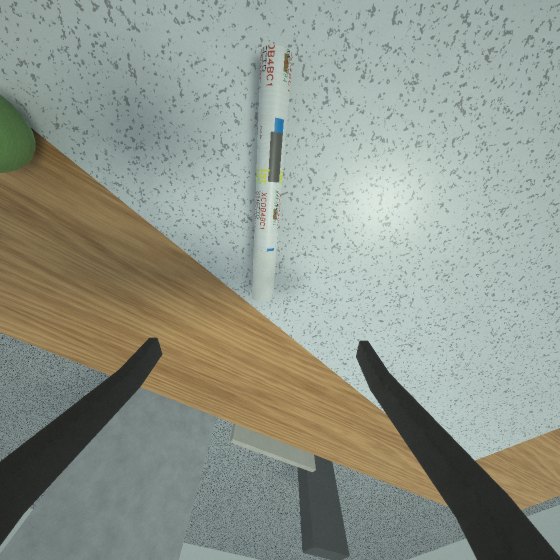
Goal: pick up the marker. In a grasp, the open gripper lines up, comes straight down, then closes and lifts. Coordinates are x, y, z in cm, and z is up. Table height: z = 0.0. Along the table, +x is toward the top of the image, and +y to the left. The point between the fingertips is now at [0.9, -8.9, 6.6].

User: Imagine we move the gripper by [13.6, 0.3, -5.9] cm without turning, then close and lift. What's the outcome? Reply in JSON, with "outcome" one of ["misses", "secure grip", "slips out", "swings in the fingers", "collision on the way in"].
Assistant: {"outcome": "secure grip"}

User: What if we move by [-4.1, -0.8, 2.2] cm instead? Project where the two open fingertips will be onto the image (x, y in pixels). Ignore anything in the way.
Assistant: [173, 437] and [373, 440]

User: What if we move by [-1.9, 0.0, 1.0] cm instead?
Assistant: [158, 388] and [358, 390]
